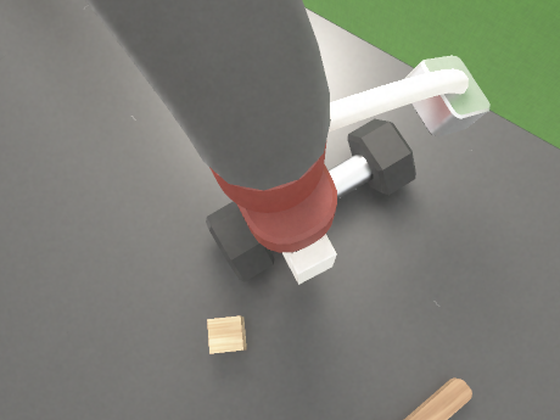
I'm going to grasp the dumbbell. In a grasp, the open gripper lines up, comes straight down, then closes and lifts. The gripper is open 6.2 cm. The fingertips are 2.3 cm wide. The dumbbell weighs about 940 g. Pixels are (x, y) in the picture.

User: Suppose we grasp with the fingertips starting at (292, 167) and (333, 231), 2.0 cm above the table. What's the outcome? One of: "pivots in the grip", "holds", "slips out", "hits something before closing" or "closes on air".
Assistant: holds
